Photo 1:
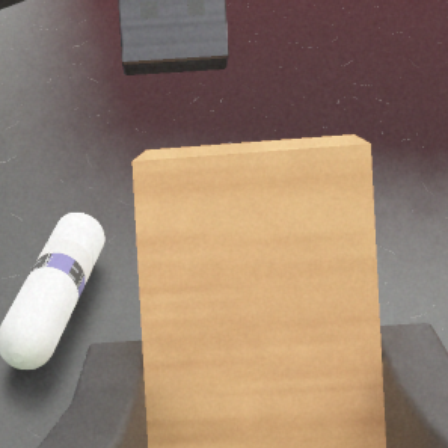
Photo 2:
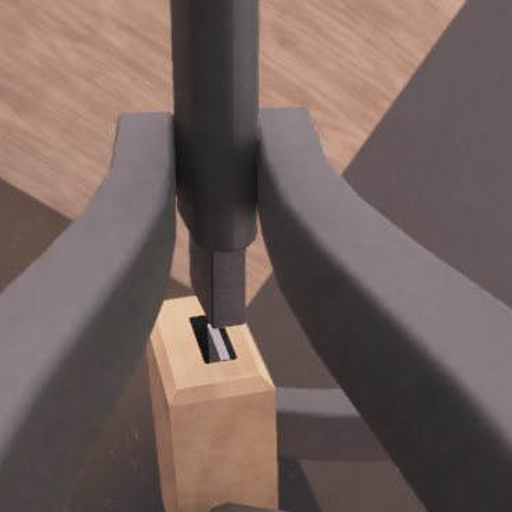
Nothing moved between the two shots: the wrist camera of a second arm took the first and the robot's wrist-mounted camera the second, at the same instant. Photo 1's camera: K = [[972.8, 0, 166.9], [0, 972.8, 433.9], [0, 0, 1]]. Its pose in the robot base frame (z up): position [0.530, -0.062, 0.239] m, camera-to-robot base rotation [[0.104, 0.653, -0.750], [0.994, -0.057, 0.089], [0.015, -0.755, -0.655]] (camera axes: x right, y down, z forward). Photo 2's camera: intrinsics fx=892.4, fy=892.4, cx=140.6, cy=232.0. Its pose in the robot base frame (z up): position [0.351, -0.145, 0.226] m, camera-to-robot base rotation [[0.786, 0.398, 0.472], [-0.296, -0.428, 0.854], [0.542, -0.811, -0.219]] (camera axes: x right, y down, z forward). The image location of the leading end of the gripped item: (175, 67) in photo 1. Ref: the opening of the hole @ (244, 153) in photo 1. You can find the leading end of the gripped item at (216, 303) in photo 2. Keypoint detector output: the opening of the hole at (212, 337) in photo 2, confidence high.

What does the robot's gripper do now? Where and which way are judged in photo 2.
Swing the gripped item's rear end 2° left, pivoting on its tip. Twist it 3° clockwise, as seen from its rear end. Move the gripped item 0.9 mm left and 7.2 mm to the far side. Then push it straight in.
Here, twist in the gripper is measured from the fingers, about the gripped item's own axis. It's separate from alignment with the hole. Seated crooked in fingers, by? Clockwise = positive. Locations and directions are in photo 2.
-14°
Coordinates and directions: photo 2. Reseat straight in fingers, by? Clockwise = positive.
+14°
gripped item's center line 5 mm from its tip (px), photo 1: (172, 22)
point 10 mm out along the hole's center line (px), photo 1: (239, 65)
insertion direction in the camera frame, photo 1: [0.06, 1.00, 0.02]
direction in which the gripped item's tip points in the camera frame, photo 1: [0.06, 1.00, 0.06]
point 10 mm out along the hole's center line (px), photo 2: (208, 279)
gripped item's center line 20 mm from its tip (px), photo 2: (215, 168)
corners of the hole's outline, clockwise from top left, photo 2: (188, 317), (218, 312), (237, 358), (204, 364)
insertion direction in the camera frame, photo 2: [0.09, 0.88, 0.47]
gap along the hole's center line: 10.5 mm
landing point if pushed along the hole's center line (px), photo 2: (220, 366)
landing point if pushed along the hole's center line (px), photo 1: (180, 159)
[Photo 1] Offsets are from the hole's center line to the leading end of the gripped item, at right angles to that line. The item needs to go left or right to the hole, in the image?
Right
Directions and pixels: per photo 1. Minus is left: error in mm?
-7.2 mm
